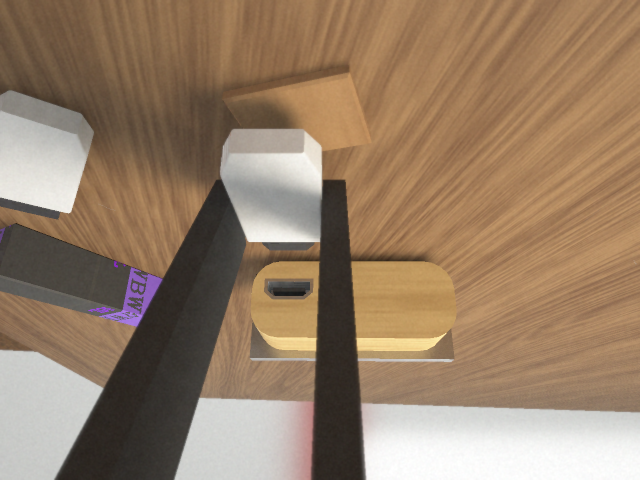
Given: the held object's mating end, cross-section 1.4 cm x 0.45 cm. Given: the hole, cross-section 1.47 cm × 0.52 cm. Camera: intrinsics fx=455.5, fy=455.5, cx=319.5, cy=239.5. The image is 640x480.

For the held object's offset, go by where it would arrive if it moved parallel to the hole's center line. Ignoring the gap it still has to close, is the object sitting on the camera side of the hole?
Yes
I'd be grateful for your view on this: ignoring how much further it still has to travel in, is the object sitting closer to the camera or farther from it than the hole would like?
closer
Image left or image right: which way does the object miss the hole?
Image right
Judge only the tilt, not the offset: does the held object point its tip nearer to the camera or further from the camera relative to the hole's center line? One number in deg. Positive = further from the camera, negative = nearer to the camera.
1
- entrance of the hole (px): x=288, y=288
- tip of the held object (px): x=288, y=243
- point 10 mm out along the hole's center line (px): x=285, y=279
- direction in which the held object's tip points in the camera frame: [0.02, 0.40, 0.92]
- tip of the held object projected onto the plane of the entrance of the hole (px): x=298, y=289
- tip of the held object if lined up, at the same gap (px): x=275, y=243
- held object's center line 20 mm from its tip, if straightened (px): x=280, y=207
